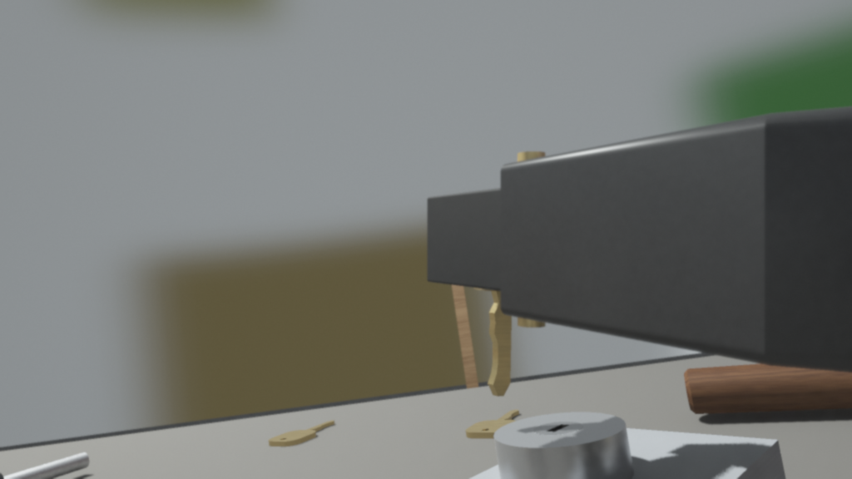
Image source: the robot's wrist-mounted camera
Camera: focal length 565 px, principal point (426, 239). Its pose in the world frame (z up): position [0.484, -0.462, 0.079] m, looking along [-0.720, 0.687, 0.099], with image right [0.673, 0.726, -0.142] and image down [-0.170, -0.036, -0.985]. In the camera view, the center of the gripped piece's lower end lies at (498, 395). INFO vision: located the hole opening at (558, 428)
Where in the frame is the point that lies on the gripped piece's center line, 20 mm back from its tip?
(500, 316)

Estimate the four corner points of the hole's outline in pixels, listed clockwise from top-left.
(545, 431), (561, 424), (570, 425), (554, 432)

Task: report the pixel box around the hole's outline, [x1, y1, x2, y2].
[545, 424, 570, 432]

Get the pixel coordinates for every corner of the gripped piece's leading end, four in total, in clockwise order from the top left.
(492, 395), (498, 394), (503, 396), (498, 396)

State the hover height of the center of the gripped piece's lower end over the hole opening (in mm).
8.9 mm

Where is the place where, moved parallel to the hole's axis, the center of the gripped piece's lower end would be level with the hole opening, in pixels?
(503, 430)

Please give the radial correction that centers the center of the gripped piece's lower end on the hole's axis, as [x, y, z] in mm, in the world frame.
[12.4, 5.9, 0.0]

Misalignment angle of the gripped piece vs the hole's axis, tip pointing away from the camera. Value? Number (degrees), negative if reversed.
-2.1

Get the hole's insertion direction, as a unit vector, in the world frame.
[0.00, 0.00, -1.00]

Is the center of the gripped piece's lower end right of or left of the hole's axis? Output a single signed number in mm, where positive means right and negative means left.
-13.4

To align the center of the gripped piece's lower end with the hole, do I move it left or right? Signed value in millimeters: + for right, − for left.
13.4

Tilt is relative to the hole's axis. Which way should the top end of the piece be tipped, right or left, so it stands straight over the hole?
It should be tipped left.

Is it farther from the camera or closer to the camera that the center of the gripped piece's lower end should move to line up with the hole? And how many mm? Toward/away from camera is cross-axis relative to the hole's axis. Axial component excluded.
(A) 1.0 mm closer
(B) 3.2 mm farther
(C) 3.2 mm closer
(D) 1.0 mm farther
C

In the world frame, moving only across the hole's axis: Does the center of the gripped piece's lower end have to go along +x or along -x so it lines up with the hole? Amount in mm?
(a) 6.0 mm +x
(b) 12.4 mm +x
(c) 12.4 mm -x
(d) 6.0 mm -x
b

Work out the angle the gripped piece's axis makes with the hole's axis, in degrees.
10.3°
